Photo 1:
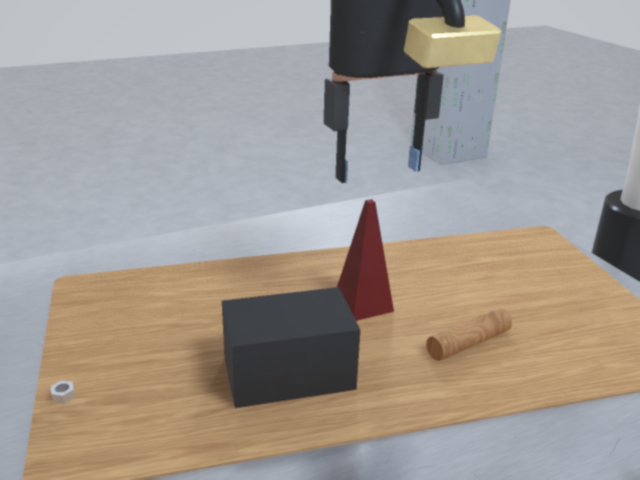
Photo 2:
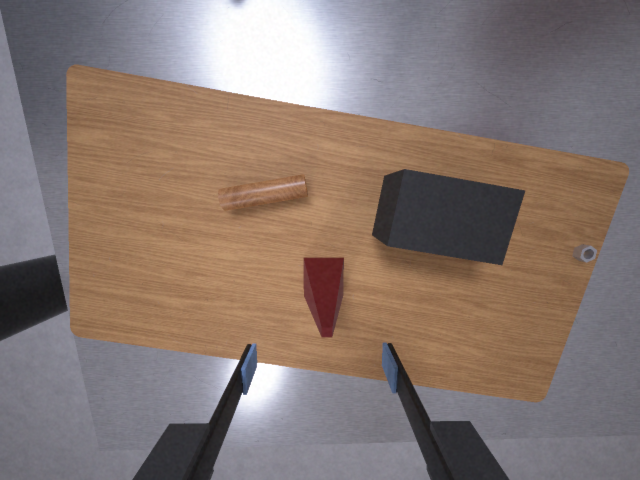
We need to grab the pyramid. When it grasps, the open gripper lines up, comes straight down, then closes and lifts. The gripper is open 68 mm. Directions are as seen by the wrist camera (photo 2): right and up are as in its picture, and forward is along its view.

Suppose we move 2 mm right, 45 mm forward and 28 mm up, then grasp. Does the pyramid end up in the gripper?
No.

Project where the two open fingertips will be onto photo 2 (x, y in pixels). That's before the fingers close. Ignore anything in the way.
(276, 286) and (369, 285)

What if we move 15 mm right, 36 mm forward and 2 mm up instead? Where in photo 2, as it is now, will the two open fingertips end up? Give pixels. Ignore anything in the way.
(292, 327) and (390, 326)

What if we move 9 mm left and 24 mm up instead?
(240, 311) and (365, 310)
